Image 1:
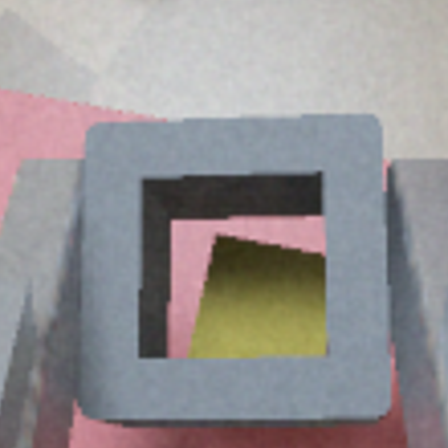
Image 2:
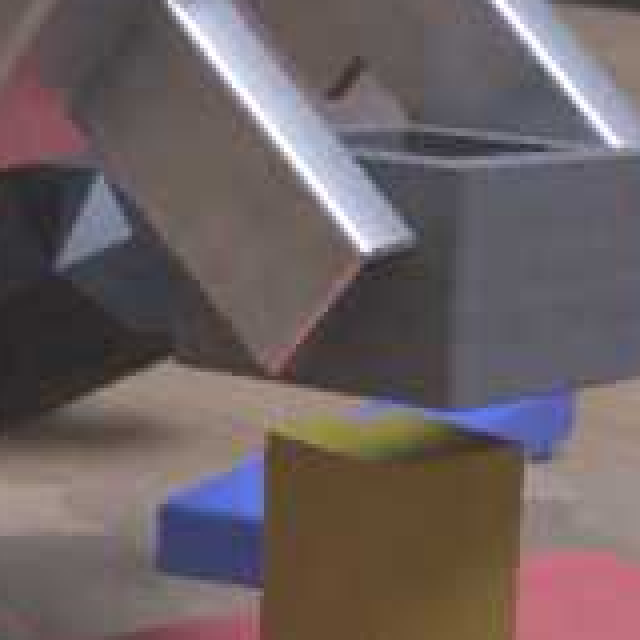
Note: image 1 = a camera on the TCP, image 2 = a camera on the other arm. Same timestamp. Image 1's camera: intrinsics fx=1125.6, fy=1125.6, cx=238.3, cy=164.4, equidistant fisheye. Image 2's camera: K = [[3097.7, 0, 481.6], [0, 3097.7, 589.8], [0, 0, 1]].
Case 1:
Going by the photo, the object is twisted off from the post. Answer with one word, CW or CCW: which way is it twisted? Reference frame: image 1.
CCW
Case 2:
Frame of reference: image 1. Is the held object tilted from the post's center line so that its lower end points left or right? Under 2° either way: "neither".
Right
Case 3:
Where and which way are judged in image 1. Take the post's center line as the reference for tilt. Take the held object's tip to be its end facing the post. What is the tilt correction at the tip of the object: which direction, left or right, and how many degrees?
Left, 2.5°
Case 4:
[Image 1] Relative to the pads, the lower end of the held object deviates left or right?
Right
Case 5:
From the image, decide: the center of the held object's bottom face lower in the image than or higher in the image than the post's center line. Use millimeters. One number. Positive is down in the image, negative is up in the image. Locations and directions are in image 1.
-0.5
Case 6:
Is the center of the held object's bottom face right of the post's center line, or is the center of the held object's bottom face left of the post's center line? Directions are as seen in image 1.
Left
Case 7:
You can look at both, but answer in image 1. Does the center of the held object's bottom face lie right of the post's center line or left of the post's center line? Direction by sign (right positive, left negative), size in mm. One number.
-1.6
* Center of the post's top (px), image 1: [265, 308]
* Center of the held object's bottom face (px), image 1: [248, 296]
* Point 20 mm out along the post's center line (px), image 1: [259, 271]
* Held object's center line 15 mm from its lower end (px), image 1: [235, 270]
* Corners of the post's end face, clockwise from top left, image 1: [215, 232], [343, 257], [318, 386], [186, 359]
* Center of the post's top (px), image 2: [395, 436]
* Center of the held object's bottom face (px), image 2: [414, 370]
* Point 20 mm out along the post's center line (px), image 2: [404, 186]
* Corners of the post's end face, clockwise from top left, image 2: [265, 429], [405, 408], [525, 444], [384, 467]
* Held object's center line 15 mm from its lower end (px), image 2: [423, 180]
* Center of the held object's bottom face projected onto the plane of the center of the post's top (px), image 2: [412, 434]
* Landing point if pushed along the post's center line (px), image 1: [251, 304]
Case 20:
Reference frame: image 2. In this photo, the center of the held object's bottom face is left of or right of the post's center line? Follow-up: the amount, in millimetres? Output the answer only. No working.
Right, 1.4 mm
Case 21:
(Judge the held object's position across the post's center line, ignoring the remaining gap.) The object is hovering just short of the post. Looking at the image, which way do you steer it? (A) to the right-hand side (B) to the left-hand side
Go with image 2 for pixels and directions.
B
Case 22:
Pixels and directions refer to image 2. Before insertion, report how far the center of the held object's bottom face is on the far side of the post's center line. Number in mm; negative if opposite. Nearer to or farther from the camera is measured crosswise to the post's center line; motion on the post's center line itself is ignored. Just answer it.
1.0
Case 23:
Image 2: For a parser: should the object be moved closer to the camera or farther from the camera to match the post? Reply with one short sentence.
It should be moved closer to the camera.
